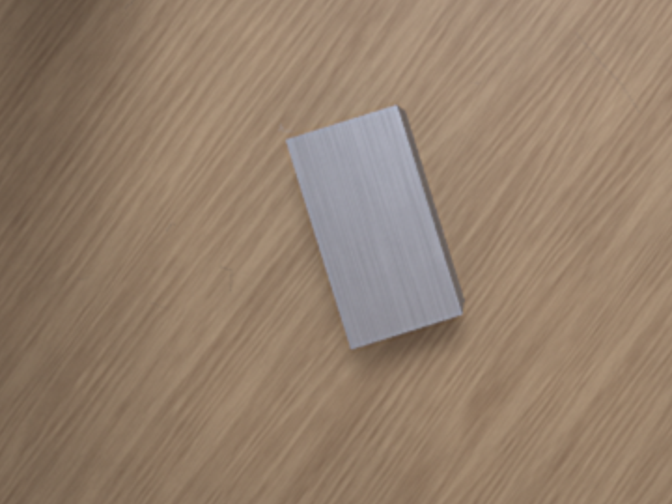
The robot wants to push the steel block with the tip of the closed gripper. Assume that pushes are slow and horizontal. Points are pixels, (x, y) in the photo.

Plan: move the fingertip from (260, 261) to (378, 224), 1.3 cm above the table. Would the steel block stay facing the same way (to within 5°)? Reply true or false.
true

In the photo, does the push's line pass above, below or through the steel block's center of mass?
Through it

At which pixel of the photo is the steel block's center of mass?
(379, 223)

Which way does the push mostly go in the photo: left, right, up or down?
right
